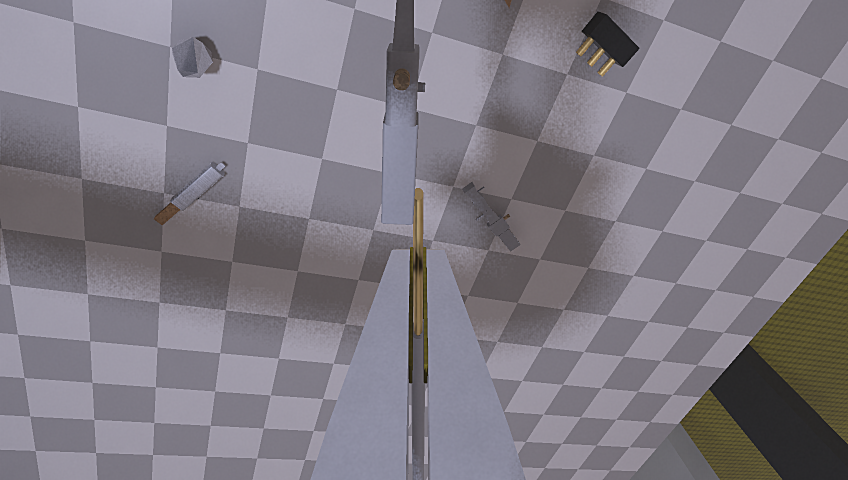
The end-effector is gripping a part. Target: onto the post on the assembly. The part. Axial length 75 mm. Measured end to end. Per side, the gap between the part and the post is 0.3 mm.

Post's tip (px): [418, 193]
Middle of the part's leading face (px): [397, 214]
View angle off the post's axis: 62 deg
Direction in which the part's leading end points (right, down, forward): [-0.05, 0.88, 0.47]
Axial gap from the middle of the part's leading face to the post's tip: 1.7 mm
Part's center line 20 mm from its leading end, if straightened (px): [395, 127]
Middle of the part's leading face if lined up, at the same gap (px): [418, 187]
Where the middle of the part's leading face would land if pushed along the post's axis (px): [398, 220]

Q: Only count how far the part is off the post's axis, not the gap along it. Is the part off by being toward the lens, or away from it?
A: Toward the lens, 12.9 mm.

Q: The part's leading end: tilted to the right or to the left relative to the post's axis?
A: Left

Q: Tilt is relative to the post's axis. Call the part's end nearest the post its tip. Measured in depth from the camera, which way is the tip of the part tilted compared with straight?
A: Toward the camera

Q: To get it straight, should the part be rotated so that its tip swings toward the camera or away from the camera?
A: Away from the camera
